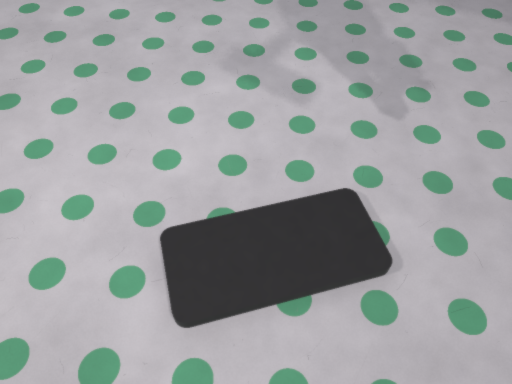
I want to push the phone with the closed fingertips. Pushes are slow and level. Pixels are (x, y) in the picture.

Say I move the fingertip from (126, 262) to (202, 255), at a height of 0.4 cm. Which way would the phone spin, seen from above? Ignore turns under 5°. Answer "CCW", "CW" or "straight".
straight
